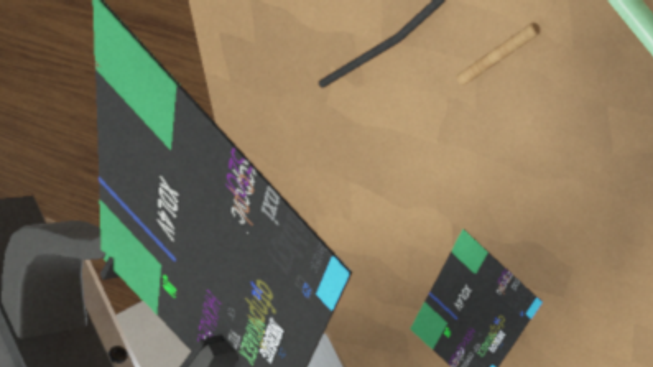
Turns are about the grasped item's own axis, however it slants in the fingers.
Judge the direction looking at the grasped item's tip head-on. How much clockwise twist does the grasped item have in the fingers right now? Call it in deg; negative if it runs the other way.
-17
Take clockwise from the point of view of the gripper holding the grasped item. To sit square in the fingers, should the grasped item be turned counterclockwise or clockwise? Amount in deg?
Counterclockwise, 17°
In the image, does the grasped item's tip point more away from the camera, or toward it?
Toward
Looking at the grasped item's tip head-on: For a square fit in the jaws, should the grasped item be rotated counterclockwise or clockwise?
Clockwise
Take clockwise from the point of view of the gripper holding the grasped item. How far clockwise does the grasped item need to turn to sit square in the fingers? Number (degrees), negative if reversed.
-17
